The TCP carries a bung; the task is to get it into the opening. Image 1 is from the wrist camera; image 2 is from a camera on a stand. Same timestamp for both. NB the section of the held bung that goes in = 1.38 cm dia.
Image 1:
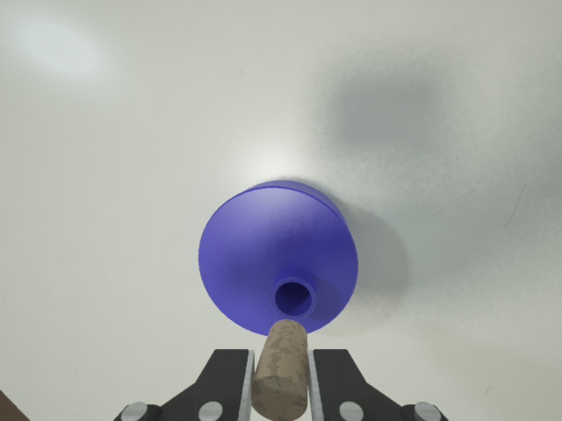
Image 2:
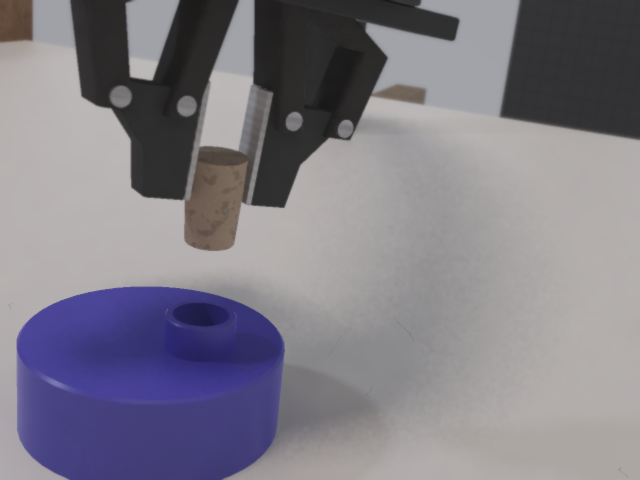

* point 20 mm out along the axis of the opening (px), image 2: [206, 240]

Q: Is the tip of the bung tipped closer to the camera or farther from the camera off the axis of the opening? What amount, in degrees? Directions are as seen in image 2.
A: 4 degrees farther

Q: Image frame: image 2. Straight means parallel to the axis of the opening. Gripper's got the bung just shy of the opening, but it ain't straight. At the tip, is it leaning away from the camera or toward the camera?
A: Away
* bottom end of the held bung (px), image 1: [288, 335]
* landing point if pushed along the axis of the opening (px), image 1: [293, 302]
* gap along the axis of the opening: 20.3 mm
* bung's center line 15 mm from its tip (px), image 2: [214, 183]

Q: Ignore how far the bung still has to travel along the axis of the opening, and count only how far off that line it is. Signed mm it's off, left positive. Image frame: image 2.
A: -0.8 mm

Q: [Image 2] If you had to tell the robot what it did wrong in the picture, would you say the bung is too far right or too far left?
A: I'd say it's too far right.
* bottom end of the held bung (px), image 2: [209, 240]

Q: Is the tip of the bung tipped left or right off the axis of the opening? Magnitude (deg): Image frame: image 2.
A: 1 degree left
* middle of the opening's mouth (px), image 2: [201, 314]
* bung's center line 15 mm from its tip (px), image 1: [281, 375]

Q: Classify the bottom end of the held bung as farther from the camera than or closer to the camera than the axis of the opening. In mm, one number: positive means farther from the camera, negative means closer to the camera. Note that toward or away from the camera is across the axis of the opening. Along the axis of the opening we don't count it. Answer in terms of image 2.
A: -1.0
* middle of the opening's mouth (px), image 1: [293, 299]
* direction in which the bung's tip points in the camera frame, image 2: [-0.13, 0.92, 0.38]
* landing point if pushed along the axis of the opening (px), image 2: [204, 316]
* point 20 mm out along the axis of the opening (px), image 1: [287, 331]

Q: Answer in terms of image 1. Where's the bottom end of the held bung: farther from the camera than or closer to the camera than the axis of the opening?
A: farther

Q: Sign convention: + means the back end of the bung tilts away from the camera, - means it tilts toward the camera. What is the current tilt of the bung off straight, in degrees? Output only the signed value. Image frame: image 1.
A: +4
